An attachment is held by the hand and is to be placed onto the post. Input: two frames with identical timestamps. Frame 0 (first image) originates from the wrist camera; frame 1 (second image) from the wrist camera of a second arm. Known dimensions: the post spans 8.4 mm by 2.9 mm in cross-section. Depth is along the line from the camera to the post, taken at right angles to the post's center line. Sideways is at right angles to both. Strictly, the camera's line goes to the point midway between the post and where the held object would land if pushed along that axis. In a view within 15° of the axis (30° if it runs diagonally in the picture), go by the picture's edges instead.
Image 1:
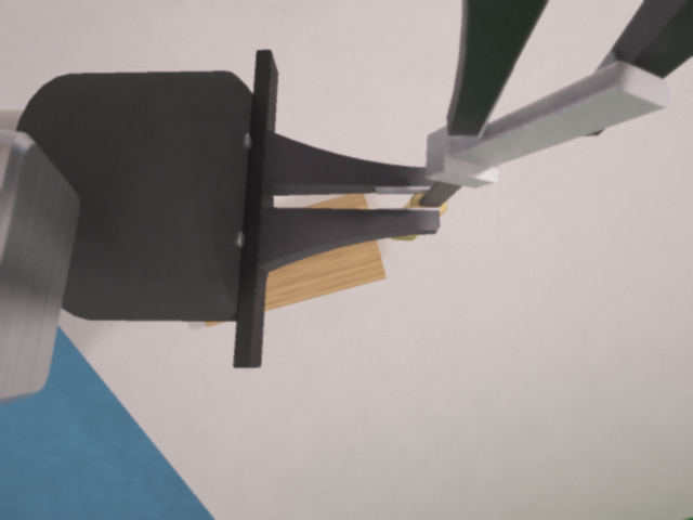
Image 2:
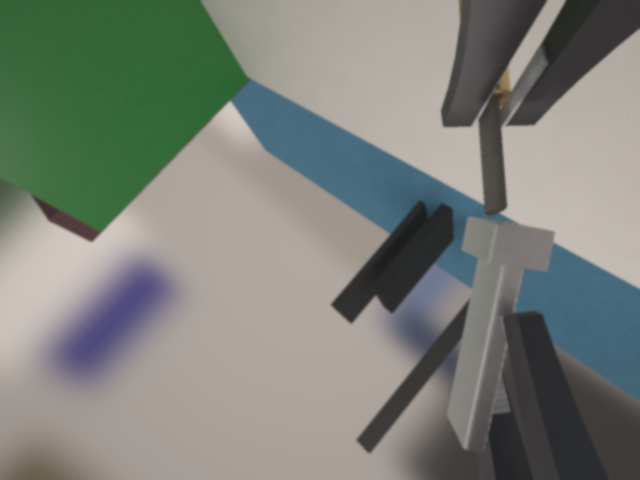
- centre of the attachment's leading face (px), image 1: (452, 162)
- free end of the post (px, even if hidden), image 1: (463, 170)
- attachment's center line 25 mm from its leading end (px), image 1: (523, 133)
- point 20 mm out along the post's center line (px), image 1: (498, 134)
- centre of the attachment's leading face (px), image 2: (507, 223)
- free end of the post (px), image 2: (495, 213)
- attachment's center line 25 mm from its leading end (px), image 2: (485, 329)
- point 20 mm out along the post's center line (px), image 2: (502, 298)
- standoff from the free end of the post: 3.3 mm
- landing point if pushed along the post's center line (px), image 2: (506, 208)
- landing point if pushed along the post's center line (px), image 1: (447, 167)
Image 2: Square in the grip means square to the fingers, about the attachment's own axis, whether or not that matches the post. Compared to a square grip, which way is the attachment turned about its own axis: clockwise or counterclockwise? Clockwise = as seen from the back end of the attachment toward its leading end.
clockwise
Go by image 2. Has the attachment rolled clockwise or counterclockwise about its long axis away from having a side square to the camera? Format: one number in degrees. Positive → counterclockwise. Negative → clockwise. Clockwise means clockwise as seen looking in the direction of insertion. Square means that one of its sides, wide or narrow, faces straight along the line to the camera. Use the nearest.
-23.6
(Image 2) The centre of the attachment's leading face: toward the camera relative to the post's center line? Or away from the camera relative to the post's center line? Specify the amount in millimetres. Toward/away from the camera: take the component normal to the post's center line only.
4.2 mm toward
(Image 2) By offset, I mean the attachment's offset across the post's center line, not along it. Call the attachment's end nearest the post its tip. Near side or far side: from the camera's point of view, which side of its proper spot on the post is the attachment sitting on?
Near side
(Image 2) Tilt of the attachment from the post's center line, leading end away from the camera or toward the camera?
toward
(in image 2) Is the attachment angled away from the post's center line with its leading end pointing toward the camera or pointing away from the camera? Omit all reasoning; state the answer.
toward
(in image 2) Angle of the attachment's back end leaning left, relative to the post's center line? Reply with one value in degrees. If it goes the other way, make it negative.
14.4
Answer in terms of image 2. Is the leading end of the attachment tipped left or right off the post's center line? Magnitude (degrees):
14.4 degrees right
